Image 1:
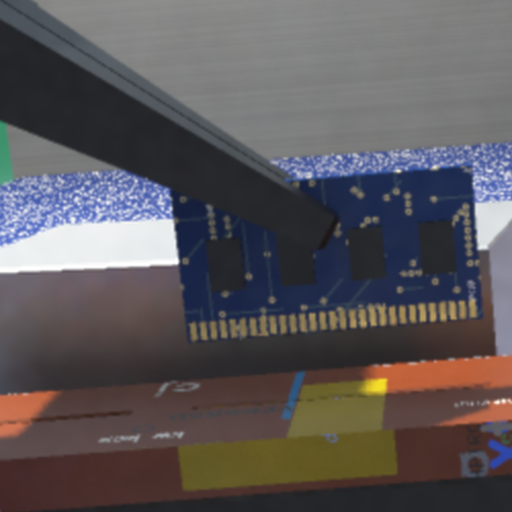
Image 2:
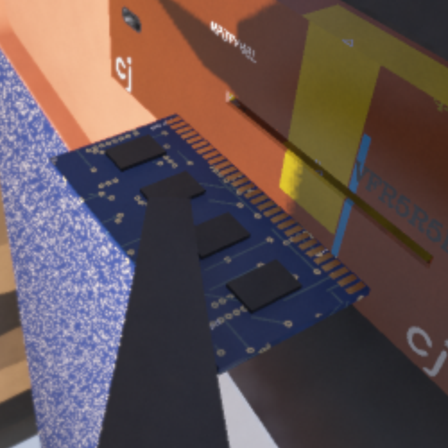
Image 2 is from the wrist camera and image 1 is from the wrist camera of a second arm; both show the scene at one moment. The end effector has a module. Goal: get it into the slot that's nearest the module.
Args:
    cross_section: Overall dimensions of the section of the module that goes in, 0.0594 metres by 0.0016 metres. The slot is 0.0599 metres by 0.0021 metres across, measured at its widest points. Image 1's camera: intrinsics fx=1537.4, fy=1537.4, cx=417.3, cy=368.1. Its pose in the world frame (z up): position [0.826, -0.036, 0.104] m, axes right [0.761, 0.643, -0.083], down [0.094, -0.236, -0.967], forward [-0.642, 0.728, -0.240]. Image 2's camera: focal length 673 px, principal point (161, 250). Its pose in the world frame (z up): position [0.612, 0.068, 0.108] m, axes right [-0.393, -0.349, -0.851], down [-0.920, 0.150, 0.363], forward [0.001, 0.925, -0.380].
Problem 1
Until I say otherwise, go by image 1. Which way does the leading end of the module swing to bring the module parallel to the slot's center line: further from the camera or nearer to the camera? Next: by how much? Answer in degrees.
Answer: further, 1°

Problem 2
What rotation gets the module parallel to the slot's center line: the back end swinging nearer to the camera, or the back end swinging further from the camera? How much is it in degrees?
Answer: nearer, 1°

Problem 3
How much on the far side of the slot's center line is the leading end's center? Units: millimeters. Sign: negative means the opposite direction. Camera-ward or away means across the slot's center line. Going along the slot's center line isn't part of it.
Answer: 0.2

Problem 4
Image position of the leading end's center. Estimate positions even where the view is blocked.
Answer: (335, 330)

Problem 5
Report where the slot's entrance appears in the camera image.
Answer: (342, 395)

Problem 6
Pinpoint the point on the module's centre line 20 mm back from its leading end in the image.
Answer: (325, 231)

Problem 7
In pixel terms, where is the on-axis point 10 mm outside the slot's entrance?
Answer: (337, 347)

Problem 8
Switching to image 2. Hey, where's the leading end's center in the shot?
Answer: (260, 191)

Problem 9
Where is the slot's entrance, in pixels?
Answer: (314, 168)

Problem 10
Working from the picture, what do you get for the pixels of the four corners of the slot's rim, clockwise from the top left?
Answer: (229, 94), (428, 255), (424, 263), (228, 102)

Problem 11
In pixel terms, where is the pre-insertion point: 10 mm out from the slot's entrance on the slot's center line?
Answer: (275, 184)

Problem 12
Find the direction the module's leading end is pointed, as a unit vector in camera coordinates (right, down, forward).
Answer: [0.85, -0.37, 0.37]

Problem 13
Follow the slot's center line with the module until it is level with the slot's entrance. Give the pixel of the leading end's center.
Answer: (314, 169)

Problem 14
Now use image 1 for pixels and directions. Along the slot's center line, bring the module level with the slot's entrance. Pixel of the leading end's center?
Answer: (342, 395)
